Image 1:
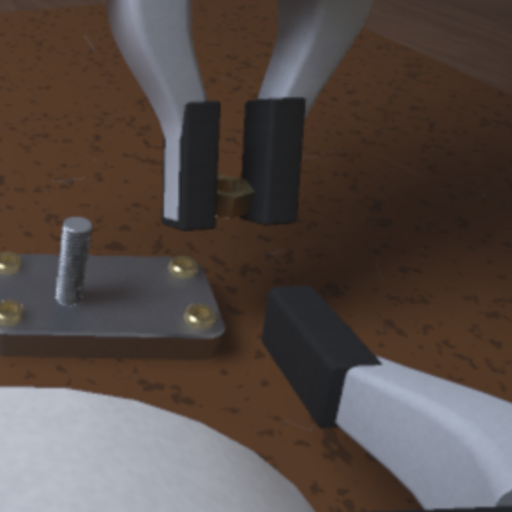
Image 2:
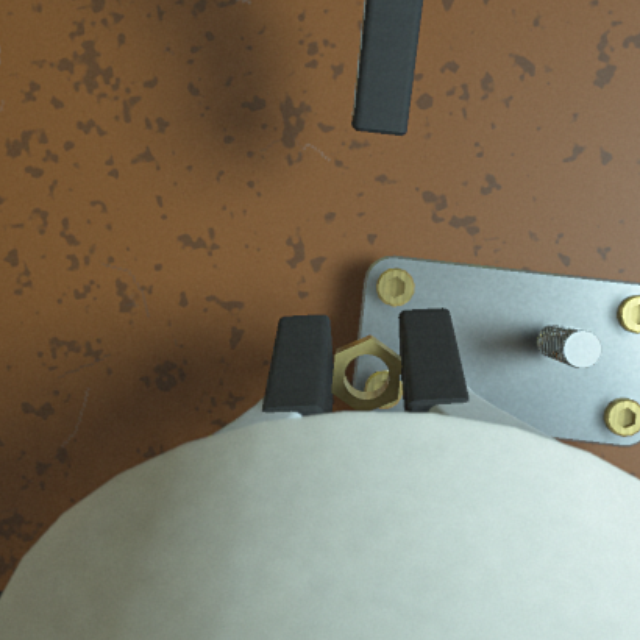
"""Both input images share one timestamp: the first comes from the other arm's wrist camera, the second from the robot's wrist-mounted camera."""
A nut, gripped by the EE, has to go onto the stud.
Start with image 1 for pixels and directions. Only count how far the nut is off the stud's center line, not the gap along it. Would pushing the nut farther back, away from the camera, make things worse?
Yes
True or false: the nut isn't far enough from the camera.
False
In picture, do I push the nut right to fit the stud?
No
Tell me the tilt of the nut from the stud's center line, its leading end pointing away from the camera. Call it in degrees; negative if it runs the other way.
-4
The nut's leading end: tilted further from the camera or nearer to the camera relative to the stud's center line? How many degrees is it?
4 degrees nearer
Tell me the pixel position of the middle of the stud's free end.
(77, 224)
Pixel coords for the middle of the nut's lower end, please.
(222, 207)
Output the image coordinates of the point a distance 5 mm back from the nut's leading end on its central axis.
(227, 186)
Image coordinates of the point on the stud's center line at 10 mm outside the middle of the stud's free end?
(82, 181)
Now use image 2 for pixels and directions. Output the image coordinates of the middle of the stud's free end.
(582, 349)
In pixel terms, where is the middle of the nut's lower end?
(366, 370)
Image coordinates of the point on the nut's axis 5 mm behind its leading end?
(366, 376)
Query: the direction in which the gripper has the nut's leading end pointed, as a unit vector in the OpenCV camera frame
[0.01, -0.13, 0.99]
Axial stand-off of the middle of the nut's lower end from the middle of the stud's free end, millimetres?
1 mm
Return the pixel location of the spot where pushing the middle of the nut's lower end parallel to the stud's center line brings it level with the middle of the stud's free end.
(366, 370)
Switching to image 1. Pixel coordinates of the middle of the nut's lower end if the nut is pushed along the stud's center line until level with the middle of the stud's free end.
(221, 210)
